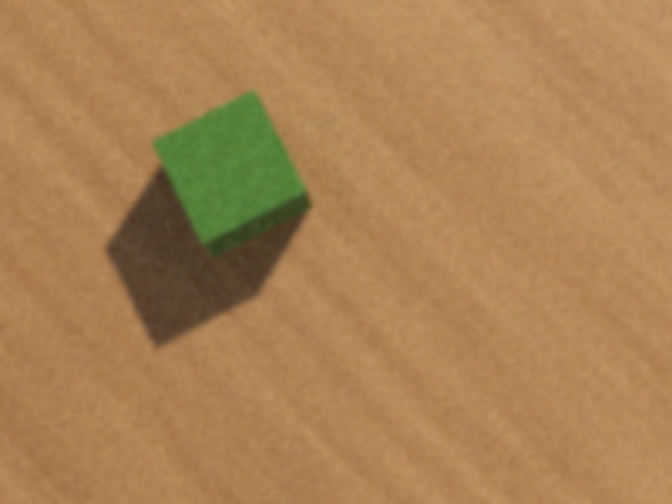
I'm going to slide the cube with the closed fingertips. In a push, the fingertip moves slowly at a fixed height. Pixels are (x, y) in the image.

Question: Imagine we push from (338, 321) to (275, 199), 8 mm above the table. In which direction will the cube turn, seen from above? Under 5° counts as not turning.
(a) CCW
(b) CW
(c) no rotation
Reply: a
